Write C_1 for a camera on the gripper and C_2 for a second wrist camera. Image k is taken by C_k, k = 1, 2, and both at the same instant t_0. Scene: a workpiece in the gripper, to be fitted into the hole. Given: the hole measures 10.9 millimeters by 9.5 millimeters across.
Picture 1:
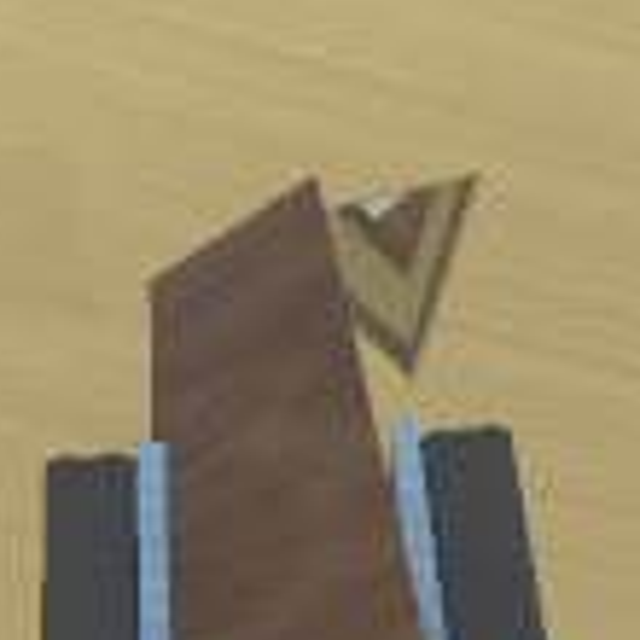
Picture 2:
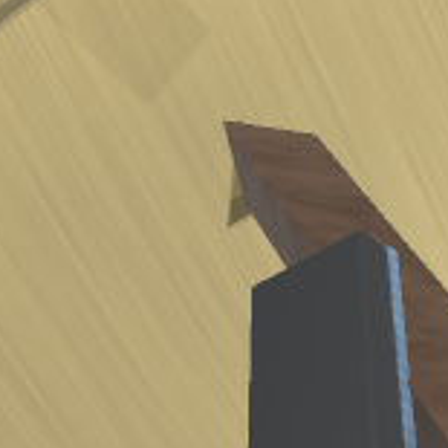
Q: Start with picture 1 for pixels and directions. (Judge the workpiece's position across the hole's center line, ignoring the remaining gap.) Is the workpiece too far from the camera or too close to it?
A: Too close to the camera, by 1.3 mm.

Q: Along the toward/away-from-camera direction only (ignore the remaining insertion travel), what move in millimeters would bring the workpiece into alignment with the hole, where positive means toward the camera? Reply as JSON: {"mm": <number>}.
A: {"mm": -1.3}

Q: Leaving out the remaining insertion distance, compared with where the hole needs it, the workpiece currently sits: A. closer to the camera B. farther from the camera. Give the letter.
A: A

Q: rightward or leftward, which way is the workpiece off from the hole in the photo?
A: leftward

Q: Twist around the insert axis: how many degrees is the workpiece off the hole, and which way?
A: 20°, counterclockwise

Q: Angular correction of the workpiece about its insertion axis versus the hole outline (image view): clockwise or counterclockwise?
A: clockwise

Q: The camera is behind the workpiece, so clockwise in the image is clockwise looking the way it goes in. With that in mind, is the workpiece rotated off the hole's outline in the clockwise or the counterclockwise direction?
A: It's rotated off in the counterclockwise direction.

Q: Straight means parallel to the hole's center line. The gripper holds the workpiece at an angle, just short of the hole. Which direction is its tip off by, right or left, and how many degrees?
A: Left, 6 degrees
